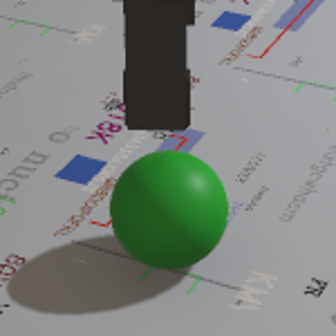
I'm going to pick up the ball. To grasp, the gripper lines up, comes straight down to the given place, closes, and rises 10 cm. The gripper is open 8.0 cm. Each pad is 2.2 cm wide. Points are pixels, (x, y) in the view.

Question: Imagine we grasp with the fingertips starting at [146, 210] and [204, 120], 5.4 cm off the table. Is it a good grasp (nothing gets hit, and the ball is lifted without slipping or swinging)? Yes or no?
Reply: No
